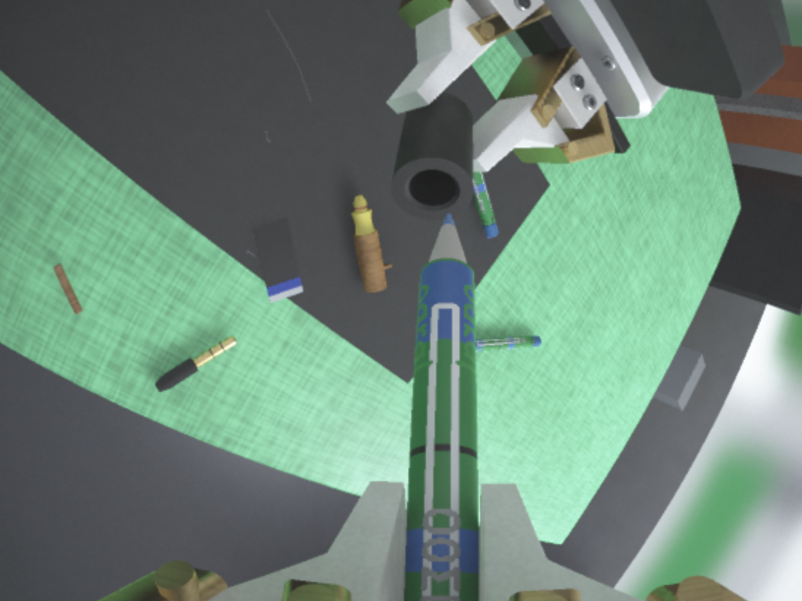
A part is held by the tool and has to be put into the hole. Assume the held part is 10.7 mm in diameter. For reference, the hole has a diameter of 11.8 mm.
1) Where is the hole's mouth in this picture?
[432, 190]
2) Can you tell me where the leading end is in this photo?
[448, 215]
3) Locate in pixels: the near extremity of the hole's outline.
[433, 171]
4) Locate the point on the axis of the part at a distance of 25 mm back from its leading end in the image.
[446, 302]
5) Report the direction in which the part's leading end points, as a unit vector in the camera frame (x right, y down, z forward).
[0.00, -0.85, 0.53]
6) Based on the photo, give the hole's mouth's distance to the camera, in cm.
11.3 cm
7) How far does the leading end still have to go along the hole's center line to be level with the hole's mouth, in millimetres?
11.0 mm
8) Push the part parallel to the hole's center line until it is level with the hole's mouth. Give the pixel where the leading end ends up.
[450, 185]
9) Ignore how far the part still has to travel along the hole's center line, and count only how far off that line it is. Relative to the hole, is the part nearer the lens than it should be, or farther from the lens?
Nearer
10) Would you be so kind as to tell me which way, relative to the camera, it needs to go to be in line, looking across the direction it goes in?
Away from the camera
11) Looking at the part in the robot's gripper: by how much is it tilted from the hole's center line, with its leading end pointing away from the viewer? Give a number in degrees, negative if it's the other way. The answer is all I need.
1.7
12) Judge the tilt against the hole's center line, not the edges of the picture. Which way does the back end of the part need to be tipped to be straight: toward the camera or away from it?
The back end needs to be tipped away from the camera.
